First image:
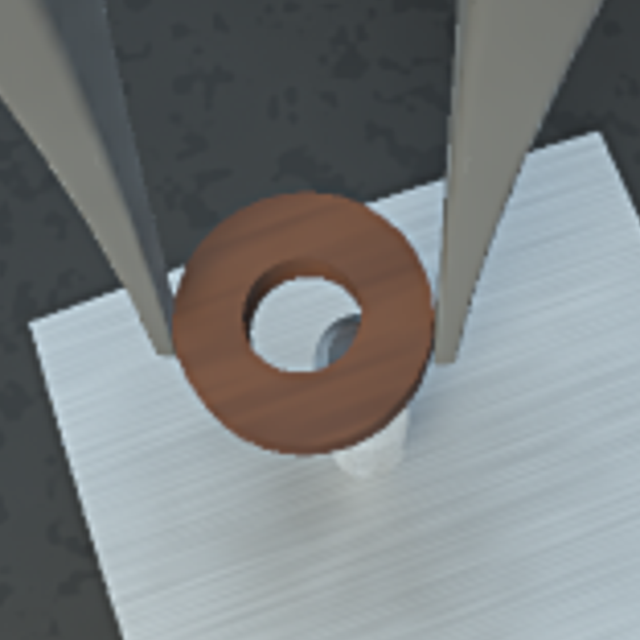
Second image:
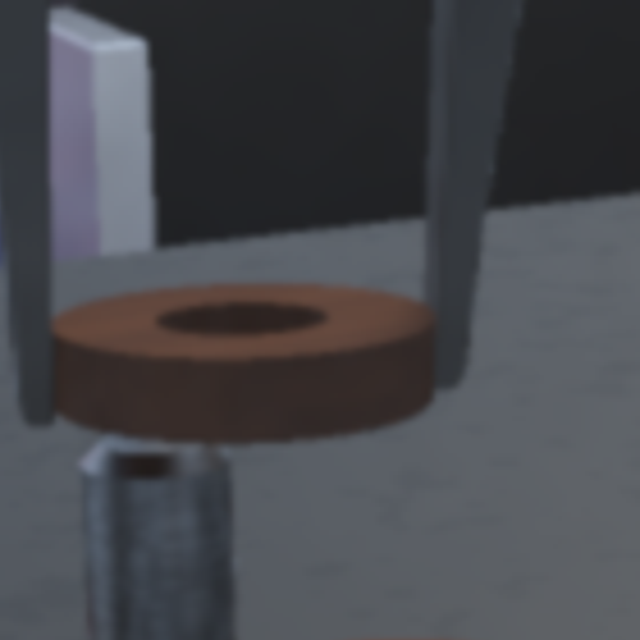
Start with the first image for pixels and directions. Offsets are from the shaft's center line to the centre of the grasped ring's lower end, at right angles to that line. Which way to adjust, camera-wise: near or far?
Near.

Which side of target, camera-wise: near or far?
Far.

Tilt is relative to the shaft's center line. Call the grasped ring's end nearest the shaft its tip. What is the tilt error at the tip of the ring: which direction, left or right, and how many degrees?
Right, 2°

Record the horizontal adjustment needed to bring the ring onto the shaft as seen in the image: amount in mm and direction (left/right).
7.3 mm right
